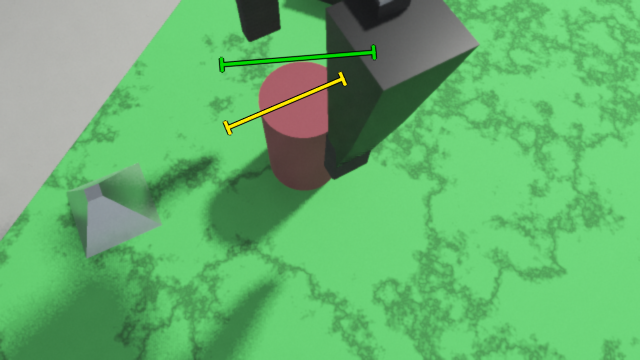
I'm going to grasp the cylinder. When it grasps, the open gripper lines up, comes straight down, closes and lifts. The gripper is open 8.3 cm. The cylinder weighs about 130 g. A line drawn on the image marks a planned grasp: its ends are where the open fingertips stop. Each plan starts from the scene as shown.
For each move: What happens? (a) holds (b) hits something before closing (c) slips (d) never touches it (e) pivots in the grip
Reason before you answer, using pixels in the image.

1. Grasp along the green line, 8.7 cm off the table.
Open fingertips: (221, 64) and (373, 52)
Way in: clear.
Between the pads: nothing. They close 0.9 cm short of it.
Answer: d

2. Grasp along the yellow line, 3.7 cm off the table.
Open fingertips: (227, 127) and (342, 78)
Way in: clear.
The fingers overlap it by 4.1 cm from their tips.
They meet a corner or a slope.
That's too steep for friction to hold.
Answer: c
